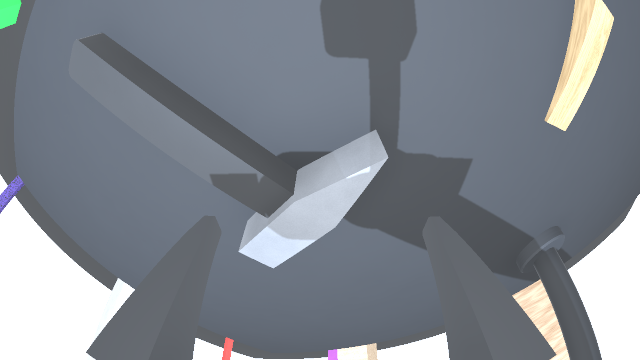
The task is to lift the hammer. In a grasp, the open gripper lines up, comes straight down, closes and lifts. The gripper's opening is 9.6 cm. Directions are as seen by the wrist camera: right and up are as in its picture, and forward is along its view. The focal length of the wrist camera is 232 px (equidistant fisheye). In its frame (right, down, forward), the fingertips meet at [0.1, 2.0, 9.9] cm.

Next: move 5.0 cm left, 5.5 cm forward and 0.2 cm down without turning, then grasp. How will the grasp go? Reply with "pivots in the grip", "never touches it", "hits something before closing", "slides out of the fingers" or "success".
hits something before closing

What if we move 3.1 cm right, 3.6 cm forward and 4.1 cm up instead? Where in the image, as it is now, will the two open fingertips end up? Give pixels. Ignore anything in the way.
[292, 144] and [443, 147]

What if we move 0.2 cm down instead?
[218, 228] and [425, 229]
